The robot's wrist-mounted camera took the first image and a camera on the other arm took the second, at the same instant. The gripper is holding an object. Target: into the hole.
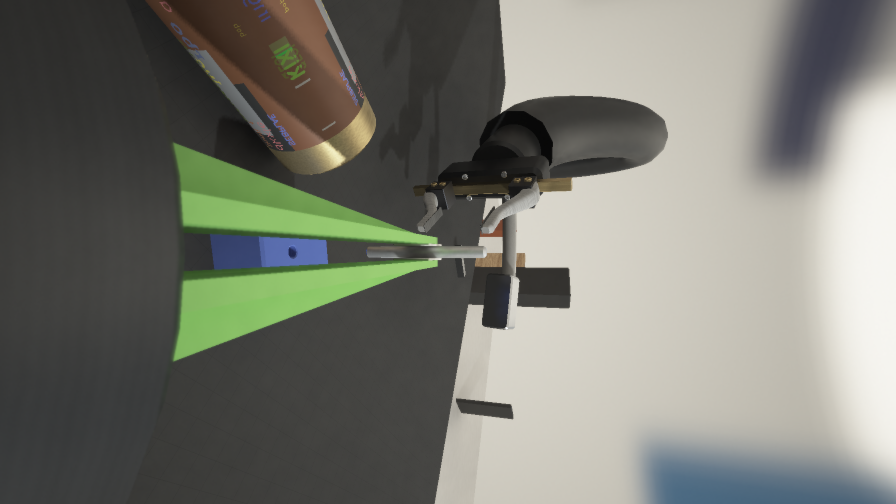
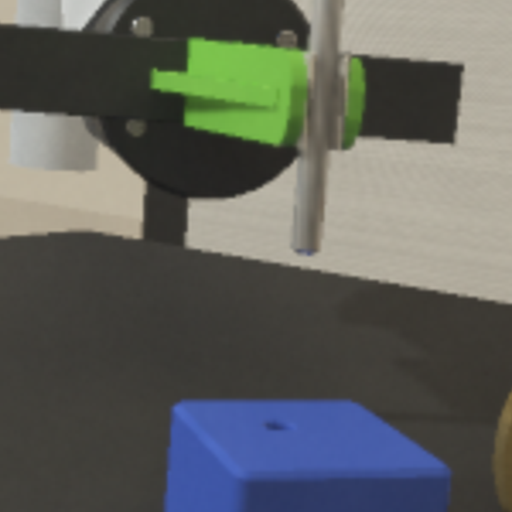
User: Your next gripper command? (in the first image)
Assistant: Move the object 7.5 mm towards the camera. Then guide it straight in.
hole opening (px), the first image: (293, 251)
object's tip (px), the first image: (367, 251)
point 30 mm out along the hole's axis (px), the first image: (359, 251)
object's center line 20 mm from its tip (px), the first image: (413, 251)
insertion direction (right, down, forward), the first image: [-0.96, 0.00, 0.26]
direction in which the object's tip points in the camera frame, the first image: [-0.96, 0.00, 0.26]
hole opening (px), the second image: (279, 425)
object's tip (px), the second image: (305, 253)
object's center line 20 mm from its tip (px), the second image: (317, 122)
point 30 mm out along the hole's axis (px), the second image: (295, 244)
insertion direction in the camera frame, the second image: [-0.08, 0.98, 0.21]
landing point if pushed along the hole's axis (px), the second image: (287, 438)
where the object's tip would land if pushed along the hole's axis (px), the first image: (305, 251)
